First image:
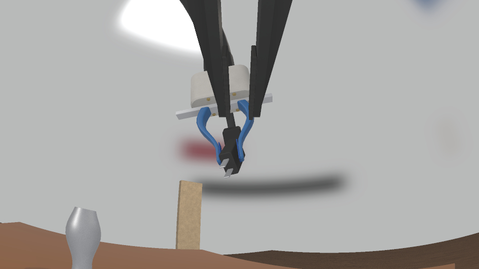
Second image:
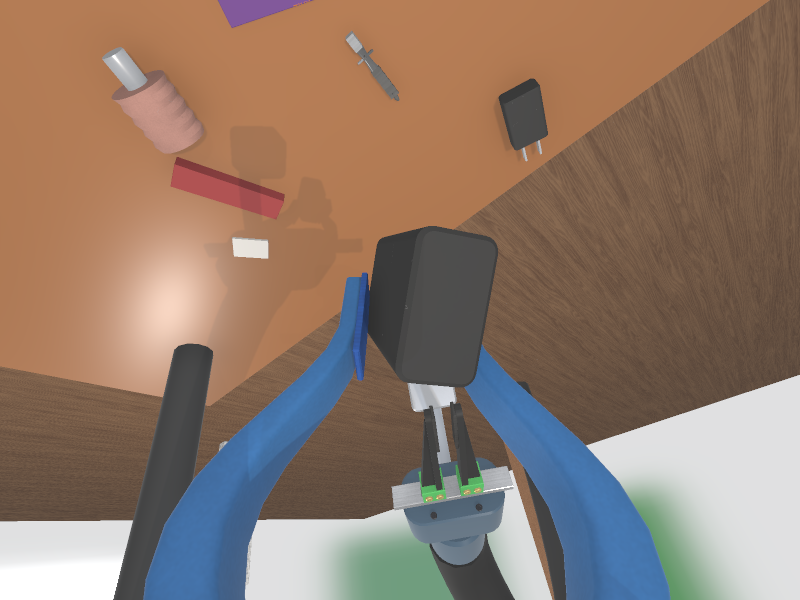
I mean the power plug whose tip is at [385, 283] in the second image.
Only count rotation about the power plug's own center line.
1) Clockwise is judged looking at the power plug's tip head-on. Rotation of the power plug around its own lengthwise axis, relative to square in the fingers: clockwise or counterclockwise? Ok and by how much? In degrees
9 deg counterclockwise
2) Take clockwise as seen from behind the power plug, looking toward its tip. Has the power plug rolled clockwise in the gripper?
yes
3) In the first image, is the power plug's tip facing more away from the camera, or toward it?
toward
